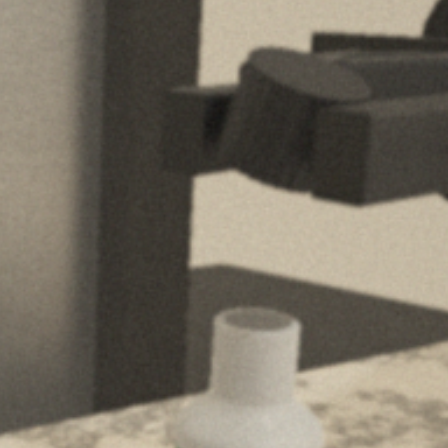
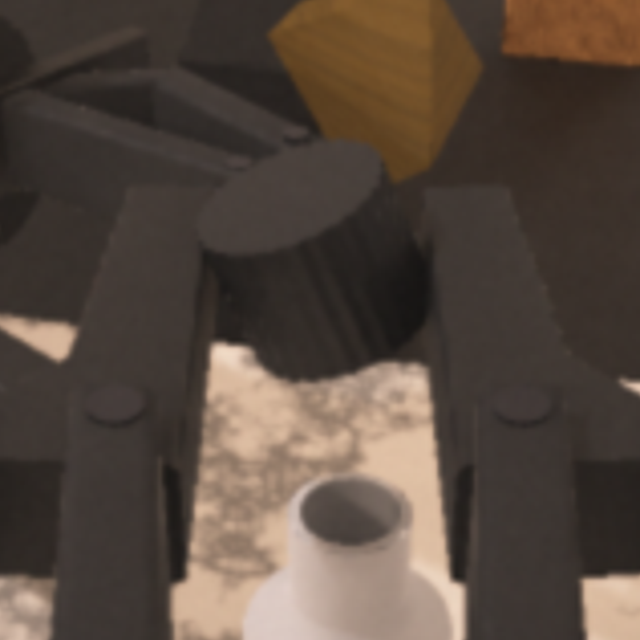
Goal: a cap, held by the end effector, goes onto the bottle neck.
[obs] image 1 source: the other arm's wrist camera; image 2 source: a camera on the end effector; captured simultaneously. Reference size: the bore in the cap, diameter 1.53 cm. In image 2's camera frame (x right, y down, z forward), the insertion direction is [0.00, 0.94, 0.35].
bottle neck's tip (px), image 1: [257, 320]
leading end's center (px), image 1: [274, 163]
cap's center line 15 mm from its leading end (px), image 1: [309, 74]
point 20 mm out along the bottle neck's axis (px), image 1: [266, 200]
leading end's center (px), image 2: [344, 320]
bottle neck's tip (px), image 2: [350, 511]
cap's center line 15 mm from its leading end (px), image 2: [289, 197]
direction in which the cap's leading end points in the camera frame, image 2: [0.35, 0.88, 0.31]
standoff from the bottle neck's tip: 25.9 mm
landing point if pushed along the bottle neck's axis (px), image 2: [341, 512]
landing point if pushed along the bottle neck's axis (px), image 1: [262, 321]
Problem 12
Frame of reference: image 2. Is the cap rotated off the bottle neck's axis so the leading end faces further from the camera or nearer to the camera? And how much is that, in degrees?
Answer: 0 deg
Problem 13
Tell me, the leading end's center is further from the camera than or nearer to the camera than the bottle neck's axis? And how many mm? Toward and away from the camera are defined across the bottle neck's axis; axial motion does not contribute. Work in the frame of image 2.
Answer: nearer, 0.2 mm
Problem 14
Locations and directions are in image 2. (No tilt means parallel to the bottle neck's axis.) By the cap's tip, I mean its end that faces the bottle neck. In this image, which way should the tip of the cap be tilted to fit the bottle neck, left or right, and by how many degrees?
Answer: Left, 21 degrees
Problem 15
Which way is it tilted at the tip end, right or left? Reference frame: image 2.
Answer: right
